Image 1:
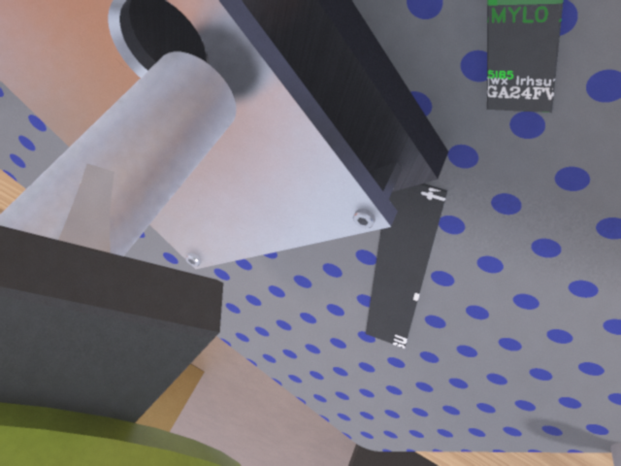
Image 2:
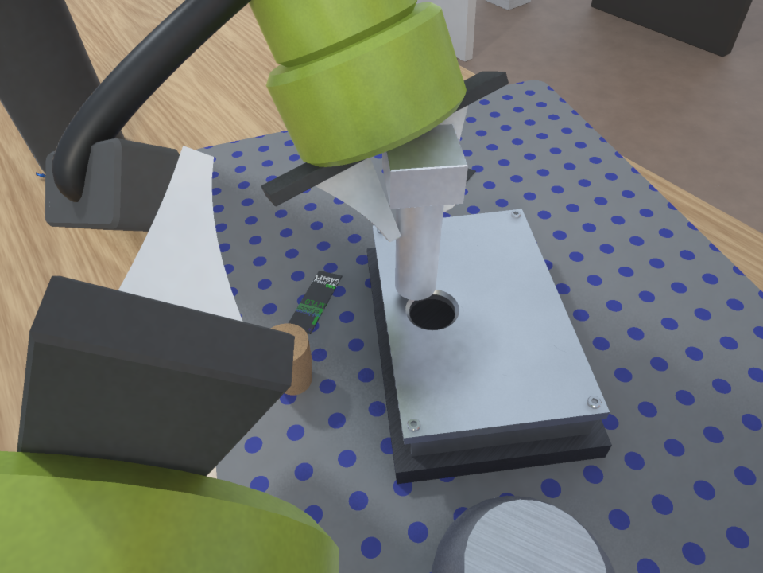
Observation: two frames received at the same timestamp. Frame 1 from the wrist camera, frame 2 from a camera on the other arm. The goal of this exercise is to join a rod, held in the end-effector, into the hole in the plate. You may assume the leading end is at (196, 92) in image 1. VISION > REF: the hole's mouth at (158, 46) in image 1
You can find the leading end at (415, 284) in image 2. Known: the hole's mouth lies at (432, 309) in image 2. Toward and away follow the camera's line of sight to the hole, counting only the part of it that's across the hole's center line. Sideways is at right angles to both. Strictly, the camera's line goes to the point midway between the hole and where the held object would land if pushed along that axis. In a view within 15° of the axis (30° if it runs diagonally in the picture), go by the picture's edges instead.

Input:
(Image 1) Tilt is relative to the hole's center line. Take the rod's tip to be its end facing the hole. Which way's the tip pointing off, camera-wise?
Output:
Toward the camera.

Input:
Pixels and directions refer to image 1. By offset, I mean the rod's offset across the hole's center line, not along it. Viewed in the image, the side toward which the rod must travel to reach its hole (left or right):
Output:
Left

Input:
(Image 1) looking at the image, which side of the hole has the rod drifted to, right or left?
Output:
right
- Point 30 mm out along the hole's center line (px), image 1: (84, 116)
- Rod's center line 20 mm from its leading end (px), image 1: (149, 144)
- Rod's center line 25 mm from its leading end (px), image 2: (417, 252)
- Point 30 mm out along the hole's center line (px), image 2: (433, 271)
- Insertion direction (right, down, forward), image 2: [0.05, 0.67, 0.74]
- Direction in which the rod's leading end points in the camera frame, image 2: [0.01, 0.68, 0.73]
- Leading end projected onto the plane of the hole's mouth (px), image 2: (415, 292)
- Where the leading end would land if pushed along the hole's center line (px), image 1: (209, 77)

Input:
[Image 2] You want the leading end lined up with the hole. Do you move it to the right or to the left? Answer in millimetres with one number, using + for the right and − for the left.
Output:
9.2

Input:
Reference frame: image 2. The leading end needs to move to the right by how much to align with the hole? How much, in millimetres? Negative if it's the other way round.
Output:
9.2

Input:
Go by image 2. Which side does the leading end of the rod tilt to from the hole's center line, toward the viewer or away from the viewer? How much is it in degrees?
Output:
Toward, 1 degree

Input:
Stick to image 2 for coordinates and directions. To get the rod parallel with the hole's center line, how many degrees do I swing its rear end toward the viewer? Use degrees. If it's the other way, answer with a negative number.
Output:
1
